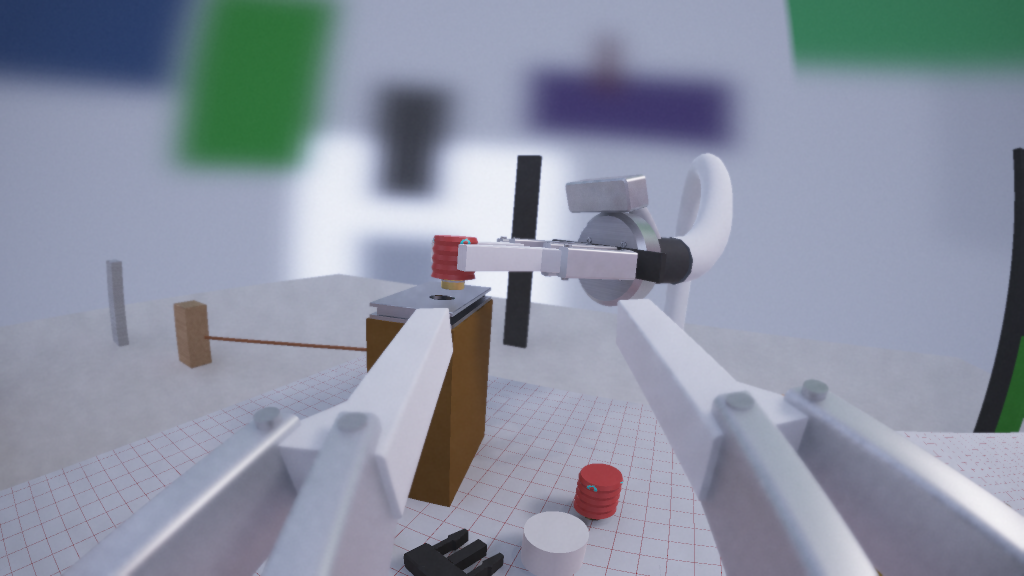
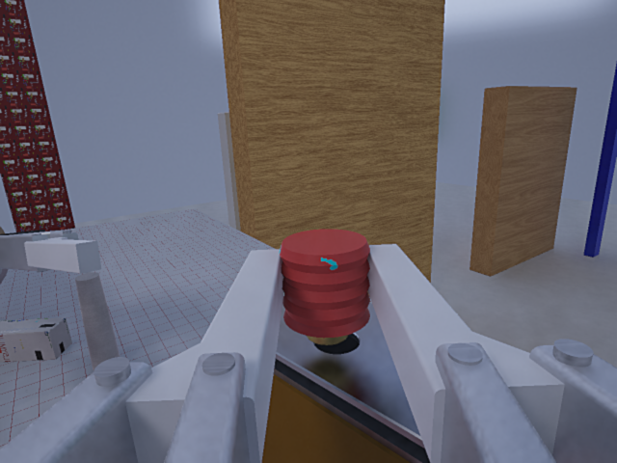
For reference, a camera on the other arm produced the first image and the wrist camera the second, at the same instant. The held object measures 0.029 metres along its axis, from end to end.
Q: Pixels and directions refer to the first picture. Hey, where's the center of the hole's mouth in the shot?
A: (441, 297)

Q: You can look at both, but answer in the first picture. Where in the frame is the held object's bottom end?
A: (452, 288)

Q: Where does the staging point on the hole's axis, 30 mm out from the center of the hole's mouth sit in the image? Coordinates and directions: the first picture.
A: (444, 243)

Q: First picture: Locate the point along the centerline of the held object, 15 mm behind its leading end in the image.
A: (454, 261)

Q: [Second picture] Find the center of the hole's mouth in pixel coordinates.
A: (336, 340)

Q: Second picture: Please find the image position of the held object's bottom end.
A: (327, 333)

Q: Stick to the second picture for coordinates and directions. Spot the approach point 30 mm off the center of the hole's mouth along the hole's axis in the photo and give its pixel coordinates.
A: (334, 250)

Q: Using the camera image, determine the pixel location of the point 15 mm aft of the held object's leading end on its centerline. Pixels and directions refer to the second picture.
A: (325, 286)

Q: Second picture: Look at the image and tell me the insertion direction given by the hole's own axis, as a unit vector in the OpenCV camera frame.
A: [0.04, 0.96, 0.28]

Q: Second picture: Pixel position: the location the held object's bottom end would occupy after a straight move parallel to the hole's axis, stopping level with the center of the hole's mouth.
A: (327, 349)

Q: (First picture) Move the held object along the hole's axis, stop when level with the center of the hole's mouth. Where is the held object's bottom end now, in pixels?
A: (452, 298)

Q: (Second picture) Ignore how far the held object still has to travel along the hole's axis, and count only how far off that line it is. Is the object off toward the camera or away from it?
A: toward
